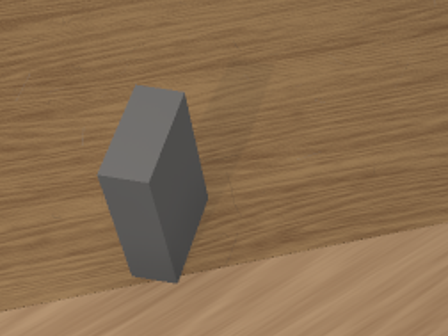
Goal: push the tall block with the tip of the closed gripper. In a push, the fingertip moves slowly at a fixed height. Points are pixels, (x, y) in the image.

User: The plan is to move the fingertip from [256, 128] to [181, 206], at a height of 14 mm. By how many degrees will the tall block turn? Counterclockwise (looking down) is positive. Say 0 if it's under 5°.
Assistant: 0
